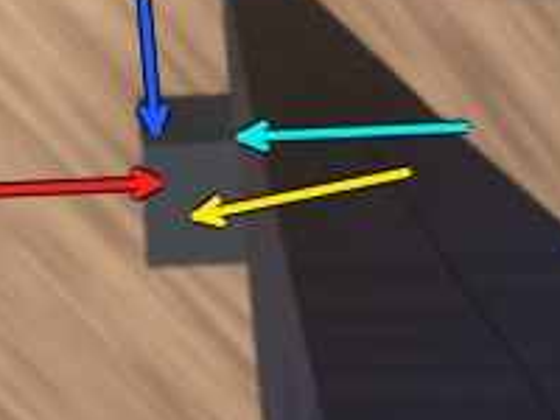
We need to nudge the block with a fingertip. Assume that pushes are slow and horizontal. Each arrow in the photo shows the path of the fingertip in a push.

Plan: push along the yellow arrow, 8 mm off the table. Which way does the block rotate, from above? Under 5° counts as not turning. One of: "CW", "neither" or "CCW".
CW
